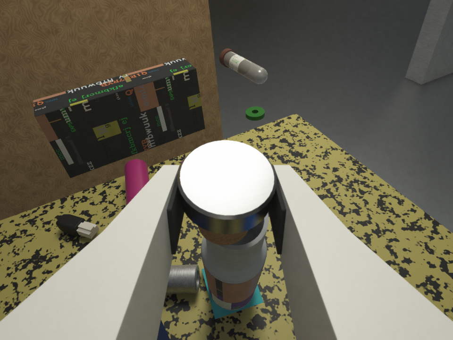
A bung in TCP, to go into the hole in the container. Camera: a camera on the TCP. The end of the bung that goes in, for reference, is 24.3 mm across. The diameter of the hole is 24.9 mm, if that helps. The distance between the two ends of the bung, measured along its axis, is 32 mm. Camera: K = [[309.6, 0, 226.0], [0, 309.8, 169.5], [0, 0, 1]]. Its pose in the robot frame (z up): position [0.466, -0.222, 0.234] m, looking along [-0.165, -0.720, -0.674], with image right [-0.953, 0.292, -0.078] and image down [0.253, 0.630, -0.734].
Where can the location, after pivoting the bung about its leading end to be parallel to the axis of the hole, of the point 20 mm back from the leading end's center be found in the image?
(223, 198)

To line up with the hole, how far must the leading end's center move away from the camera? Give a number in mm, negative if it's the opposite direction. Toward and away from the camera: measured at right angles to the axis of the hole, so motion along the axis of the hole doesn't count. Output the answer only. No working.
3.2

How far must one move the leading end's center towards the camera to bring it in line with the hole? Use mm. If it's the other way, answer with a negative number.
-3.2

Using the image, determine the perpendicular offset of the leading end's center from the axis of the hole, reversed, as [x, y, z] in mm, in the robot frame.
[-5.9, -1.3, 0.3]

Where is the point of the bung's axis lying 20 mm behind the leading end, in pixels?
(225, 193)

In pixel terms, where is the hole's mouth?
(235, 217)

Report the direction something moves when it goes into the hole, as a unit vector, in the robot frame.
[0.00, -0.26, -0.97]

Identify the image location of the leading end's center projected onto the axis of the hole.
(236, 214)

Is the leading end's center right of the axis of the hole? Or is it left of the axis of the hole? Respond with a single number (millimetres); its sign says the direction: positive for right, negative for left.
-5.2

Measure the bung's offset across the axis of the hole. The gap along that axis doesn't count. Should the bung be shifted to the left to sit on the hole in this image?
No

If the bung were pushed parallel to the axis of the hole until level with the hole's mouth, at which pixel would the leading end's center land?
(223, 224)

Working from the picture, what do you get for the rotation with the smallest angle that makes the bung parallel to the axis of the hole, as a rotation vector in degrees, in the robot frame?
[-5, 4, -1]

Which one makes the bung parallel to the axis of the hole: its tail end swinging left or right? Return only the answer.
Left

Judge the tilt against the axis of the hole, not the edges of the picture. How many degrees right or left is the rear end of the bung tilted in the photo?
3° right.

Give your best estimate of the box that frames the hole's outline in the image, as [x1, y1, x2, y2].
[207, 192, 264, 245]

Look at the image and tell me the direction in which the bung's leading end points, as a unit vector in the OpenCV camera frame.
[-0.05, 0.62, 0.78]

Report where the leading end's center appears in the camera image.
(223, 220)

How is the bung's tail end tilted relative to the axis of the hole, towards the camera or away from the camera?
Away

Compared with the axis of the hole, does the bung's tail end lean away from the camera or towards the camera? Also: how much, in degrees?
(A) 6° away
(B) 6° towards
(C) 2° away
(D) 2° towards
A

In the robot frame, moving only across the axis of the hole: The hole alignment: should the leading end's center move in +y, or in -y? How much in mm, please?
1.3 mm -y

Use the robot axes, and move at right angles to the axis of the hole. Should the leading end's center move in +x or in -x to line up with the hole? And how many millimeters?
5.9 mm -x
